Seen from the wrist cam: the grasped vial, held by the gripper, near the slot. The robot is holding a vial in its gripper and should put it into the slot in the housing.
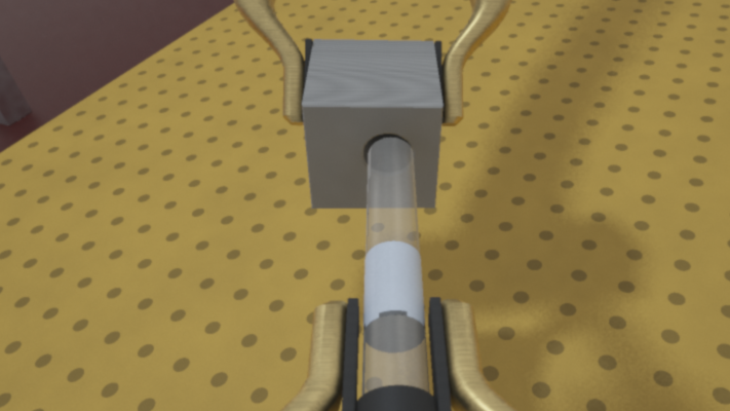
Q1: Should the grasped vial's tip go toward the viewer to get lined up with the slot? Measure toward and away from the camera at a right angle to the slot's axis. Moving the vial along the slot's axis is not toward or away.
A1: no

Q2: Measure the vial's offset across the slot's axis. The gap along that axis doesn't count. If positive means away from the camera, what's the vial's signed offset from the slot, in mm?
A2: -6.0 mm

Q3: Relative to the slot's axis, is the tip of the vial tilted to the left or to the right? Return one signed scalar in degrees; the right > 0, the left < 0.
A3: 0

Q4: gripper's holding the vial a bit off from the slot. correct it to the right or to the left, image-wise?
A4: to the left
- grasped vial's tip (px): [390, 154]
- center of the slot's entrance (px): [387, 155]
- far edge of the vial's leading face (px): [391, 169]
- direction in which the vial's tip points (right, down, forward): [-0.05, -0.64, 0.77]
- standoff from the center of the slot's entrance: 7.4 mm
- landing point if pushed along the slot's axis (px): [390, 138]
